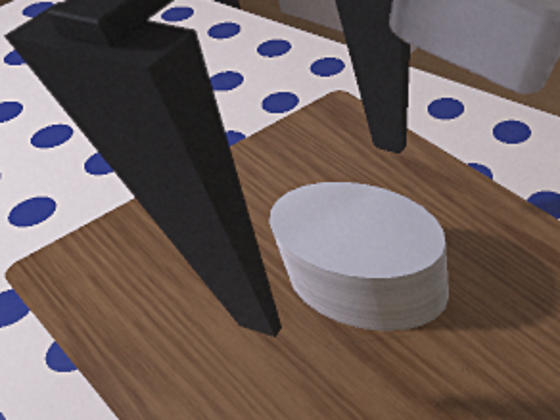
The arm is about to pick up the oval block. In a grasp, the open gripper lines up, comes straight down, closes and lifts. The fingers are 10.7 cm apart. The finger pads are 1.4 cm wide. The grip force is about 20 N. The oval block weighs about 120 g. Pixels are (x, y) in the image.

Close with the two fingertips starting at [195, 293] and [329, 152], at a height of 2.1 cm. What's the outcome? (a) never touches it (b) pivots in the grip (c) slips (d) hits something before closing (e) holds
a
